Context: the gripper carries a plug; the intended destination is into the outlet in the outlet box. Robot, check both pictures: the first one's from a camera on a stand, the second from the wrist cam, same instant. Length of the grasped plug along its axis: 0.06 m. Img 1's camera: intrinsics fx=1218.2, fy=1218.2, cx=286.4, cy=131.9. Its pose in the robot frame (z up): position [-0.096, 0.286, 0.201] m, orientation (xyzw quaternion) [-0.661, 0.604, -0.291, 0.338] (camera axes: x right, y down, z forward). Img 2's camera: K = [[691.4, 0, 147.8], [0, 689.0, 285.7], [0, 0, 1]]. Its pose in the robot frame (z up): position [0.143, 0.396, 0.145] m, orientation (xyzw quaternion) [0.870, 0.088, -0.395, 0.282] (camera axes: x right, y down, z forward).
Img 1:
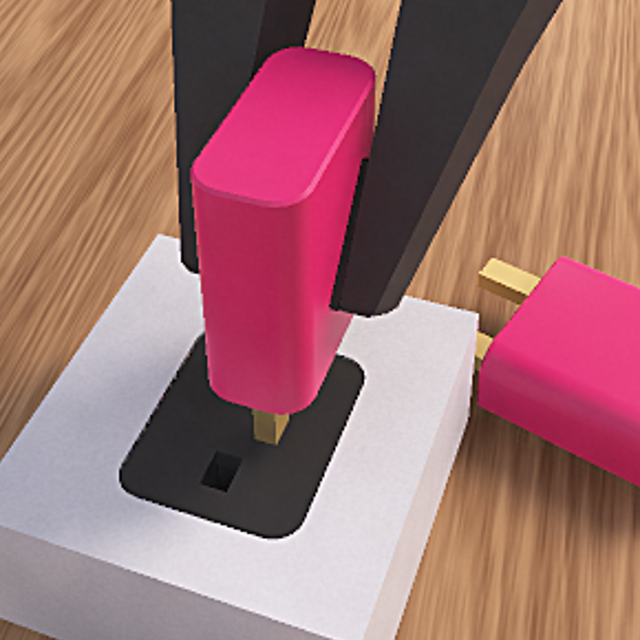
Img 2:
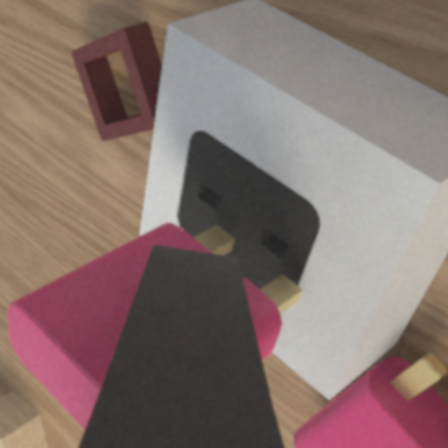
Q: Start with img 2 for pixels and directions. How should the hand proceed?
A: Move the plug 11 mm up in the image. Then push it straight in.
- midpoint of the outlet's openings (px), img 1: [246, 422]
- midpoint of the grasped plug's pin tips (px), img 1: [294, 384]
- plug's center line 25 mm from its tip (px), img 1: [292, 283]
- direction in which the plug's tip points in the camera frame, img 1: [0.02, 0.80, 0.60]
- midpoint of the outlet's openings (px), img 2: [240, 219]
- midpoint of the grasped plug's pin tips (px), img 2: [257, 261]
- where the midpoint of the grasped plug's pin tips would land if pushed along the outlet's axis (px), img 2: [263, 257]
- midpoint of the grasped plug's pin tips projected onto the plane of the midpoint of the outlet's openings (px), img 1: [295, 392]
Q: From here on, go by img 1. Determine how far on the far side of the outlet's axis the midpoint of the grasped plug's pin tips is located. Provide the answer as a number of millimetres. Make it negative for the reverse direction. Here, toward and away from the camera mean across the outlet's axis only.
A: 6
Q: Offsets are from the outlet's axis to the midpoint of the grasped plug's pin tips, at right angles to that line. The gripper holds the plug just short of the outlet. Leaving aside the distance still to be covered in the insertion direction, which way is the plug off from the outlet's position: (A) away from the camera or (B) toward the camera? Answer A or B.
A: A
